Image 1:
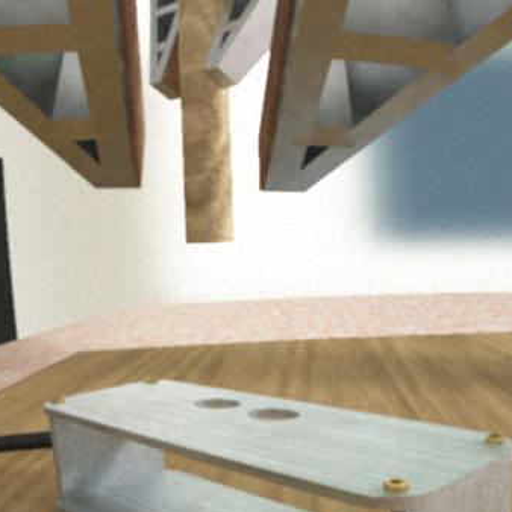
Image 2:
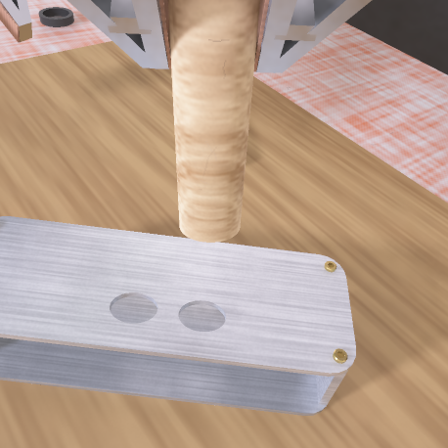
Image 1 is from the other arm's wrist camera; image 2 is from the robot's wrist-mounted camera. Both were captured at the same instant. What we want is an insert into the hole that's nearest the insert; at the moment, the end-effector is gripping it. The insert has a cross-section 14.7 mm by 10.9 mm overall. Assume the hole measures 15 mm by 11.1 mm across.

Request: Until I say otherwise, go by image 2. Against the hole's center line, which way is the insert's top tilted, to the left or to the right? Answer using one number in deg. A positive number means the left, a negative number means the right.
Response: 2.7

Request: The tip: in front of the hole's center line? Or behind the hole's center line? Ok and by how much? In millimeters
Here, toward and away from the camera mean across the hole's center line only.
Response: In front, 1.4 mm

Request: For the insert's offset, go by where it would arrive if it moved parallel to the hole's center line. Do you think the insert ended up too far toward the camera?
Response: Yes

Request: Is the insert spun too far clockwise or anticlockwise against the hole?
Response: anticlockwise
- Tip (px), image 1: (209, 243)
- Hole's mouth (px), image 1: (216, 403)
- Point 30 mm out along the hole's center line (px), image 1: (209, 291)
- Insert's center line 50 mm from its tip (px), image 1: (203, 56)
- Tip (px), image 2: (209, 225)
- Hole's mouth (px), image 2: (202, 315)
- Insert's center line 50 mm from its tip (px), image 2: (213, 13)
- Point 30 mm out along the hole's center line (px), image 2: (207, 254)
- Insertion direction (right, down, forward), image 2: [-0.10, 0.72, 0.69]
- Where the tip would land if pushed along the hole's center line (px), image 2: (201, 319)
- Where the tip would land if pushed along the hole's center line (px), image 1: (220, 402)
